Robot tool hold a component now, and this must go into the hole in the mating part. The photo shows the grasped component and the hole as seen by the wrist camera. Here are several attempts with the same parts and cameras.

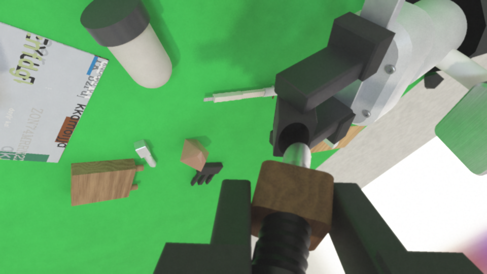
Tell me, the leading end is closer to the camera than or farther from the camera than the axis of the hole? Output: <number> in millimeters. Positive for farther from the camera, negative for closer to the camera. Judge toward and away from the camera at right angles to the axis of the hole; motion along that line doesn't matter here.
2.6
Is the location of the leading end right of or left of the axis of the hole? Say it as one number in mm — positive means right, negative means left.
1.2
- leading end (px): [296, 157]

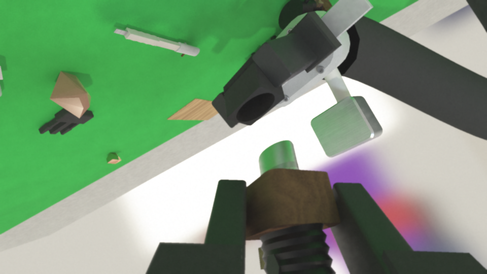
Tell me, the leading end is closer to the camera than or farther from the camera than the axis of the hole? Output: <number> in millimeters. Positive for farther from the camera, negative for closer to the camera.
-1.4
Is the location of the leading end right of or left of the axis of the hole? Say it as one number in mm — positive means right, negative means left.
5.5
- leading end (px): [274, 151]

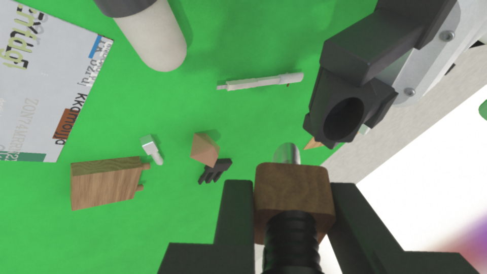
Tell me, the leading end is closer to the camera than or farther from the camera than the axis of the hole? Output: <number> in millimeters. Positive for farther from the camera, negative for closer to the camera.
16.5
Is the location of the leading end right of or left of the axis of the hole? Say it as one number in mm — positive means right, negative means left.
-27.6
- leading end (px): [285, 158]
